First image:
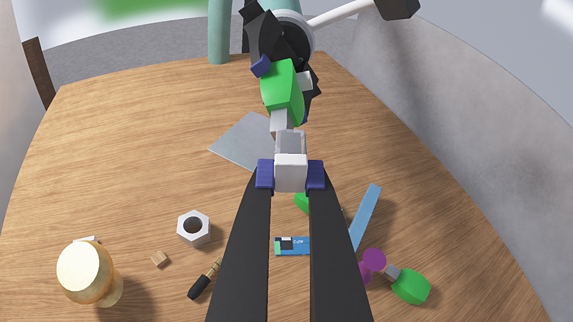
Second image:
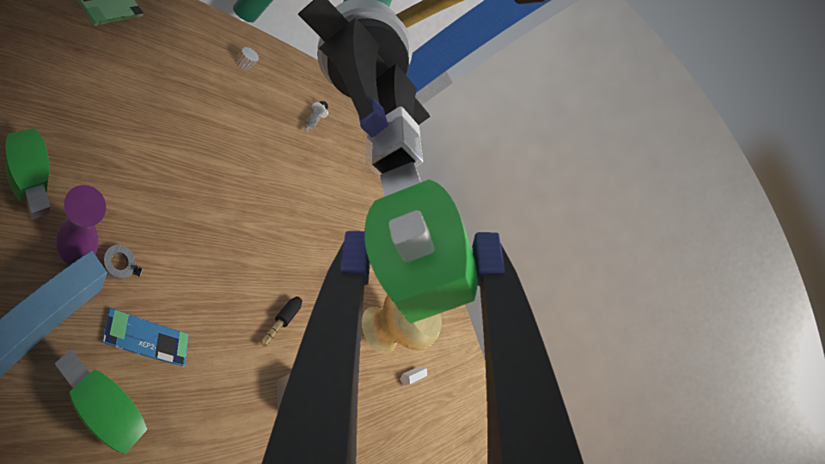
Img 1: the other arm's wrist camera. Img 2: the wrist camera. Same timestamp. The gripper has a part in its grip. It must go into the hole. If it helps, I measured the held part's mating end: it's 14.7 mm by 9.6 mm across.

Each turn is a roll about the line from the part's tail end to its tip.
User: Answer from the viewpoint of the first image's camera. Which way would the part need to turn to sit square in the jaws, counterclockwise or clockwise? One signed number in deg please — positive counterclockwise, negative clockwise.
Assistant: 19
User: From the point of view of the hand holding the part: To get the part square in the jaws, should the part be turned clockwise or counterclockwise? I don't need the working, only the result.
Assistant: clockwise
